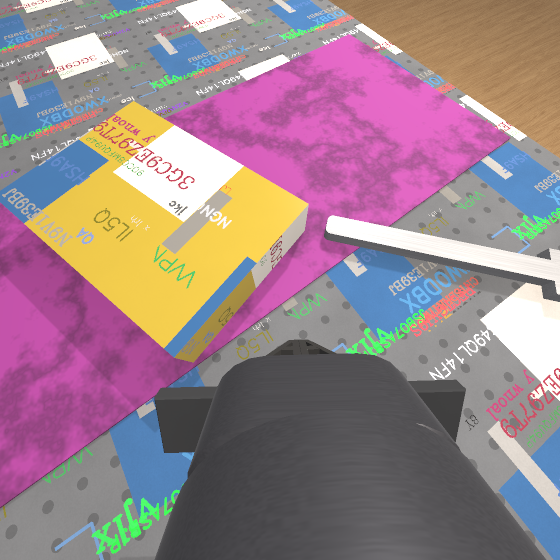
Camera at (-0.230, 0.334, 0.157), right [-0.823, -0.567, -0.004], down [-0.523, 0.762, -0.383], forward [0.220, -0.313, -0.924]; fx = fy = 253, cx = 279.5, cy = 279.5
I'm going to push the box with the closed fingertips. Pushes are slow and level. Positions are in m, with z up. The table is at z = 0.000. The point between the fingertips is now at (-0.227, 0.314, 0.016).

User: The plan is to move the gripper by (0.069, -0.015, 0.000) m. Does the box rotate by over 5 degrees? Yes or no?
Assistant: No

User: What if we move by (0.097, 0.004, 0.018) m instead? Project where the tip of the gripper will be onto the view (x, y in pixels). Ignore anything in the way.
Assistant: (150, 247)

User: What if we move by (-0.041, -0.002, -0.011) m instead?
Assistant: (361, 391)
